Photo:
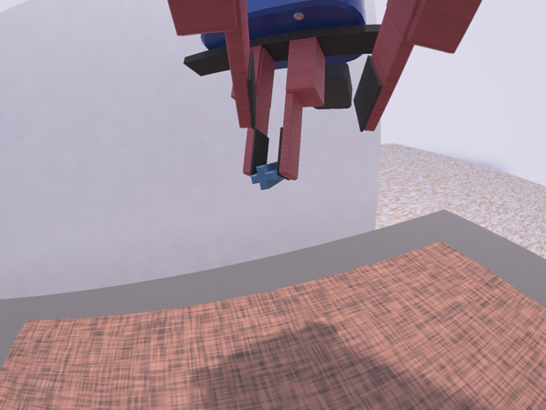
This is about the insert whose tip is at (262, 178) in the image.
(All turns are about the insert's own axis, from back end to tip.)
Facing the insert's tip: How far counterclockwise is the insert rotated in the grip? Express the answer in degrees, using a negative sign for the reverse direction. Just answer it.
10.3

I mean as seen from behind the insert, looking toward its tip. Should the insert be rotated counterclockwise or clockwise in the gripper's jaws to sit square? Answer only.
counterclockwise

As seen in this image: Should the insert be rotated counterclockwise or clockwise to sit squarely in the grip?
clockwise

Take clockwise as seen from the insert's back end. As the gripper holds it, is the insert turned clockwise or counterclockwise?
clockwise
